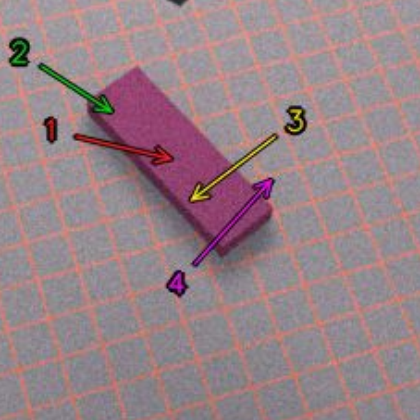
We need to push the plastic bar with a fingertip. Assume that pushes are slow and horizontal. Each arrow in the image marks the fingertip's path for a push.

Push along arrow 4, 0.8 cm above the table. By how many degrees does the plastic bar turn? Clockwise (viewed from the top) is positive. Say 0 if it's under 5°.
-47
